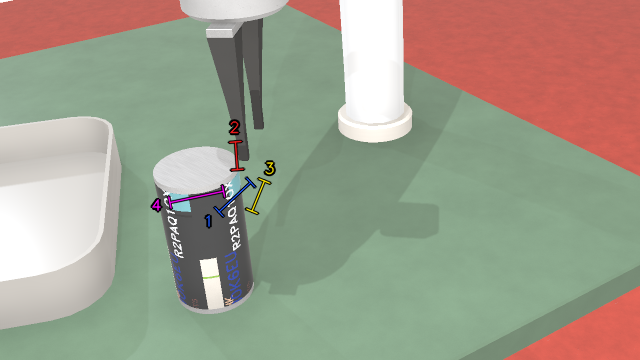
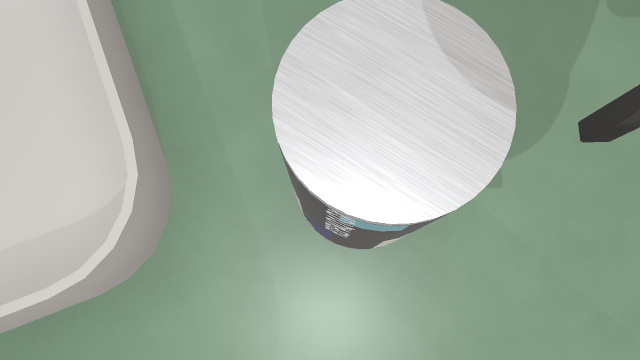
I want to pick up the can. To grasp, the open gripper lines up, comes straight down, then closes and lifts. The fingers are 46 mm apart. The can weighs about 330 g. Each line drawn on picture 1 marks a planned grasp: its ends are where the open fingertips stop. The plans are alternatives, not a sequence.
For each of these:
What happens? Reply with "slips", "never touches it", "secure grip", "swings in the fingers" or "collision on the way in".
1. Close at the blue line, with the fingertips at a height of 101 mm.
slips
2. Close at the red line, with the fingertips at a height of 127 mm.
never touches it
